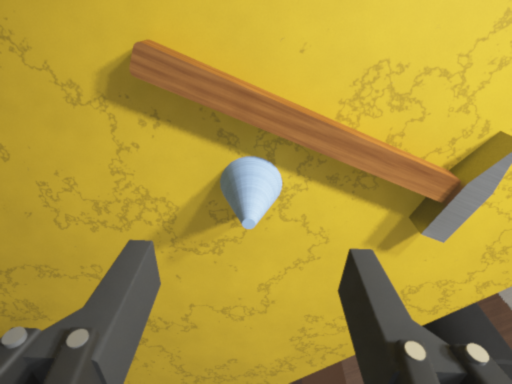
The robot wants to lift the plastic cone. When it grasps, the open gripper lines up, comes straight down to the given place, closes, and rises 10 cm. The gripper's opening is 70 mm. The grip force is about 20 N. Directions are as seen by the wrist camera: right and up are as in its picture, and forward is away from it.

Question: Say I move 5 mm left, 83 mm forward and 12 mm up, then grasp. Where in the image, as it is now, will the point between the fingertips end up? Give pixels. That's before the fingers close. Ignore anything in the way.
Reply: (245, 216)

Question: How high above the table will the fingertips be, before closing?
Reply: 42 mm

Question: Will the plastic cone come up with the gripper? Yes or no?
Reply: Yes

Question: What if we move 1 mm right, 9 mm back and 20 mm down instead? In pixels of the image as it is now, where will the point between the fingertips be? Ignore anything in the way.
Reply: (253, 332)

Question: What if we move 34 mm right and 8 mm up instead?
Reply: (339, 245)
